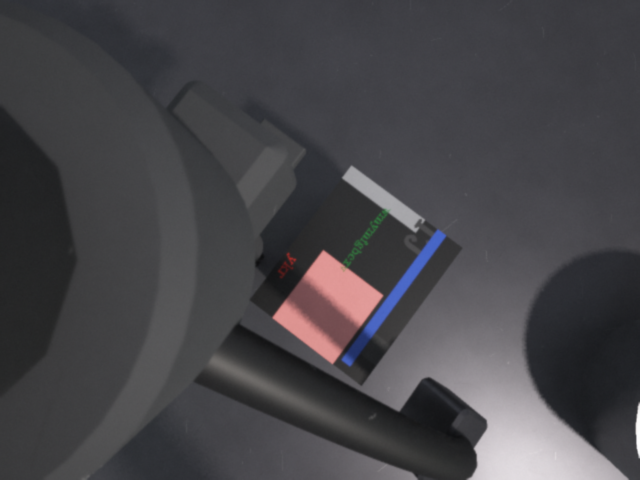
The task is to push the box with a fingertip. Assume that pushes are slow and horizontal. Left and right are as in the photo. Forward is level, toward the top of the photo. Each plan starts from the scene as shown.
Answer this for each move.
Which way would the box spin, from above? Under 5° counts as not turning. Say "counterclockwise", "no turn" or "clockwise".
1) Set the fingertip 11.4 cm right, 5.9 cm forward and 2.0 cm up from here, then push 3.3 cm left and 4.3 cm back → no turn
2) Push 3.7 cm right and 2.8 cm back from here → counterclockwise
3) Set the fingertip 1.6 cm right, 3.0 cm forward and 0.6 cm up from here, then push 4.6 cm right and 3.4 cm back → no turn
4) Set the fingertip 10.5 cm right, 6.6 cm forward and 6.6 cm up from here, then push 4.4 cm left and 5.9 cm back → counterclockwise
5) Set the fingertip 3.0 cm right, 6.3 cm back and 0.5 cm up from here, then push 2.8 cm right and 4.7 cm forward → no turn
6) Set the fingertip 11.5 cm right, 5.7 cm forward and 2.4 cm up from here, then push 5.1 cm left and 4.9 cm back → counterclockwise
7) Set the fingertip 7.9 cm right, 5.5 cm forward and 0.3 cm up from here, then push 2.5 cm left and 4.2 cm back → counterclockwise
